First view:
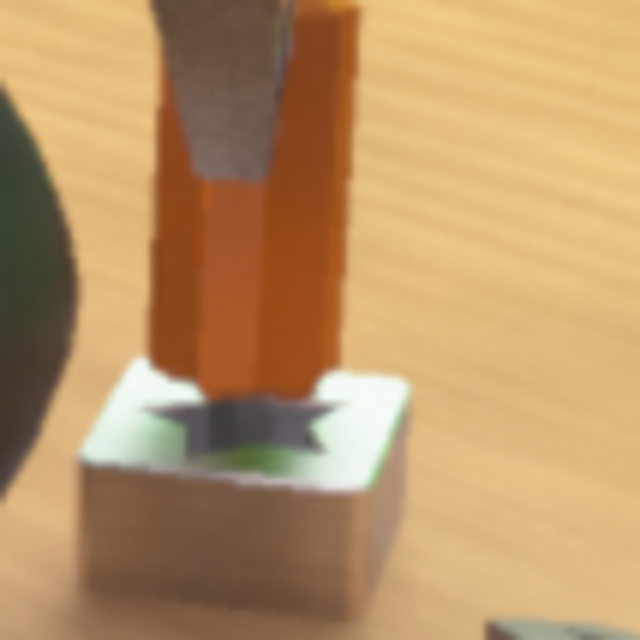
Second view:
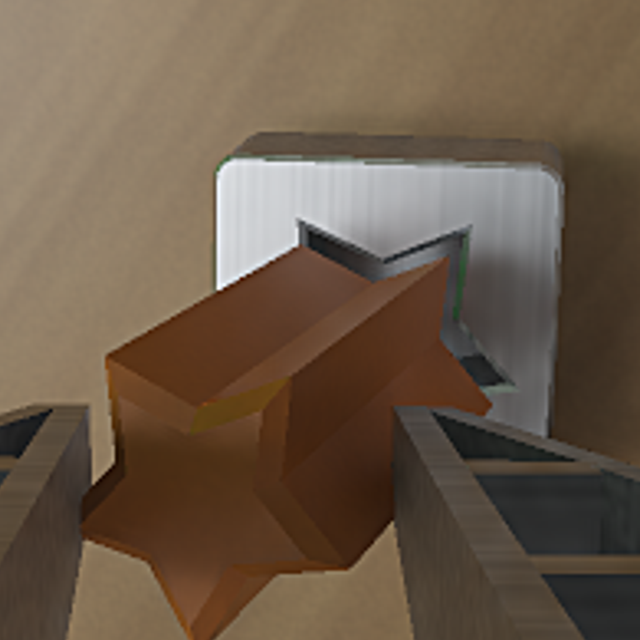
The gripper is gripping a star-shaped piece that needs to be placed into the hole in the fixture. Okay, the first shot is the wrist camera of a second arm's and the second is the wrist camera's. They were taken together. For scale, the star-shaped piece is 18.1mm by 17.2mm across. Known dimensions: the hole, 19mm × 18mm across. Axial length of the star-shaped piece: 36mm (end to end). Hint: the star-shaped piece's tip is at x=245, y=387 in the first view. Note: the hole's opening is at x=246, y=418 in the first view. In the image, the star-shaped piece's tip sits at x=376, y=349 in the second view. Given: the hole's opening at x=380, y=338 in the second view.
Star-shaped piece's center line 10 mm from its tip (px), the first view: x=251, y=281
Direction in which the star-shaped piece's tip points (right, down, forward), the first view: [-0.01, 0.97, 0.23]
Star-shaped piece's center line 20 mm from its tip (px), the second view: x=286, y=424
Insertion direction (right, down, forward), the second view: [0.18, -0.22, 0.96]
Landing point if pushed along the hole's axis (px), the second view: x=380, y=339
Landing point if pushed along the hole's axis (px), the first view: x=245, y=418
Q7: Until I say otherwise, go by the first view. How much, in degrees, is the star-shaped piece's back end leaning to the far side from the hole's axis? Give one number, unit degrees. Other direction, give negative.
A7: 11
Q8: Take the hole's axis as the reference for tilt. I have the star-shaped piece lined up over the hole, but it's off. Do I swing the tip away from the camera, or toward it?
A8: Away from the camera.
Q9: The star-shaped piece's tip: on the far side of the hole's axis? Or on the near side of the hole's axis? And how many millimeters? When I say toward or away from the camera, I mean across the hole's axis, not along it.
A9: 0.0 mm
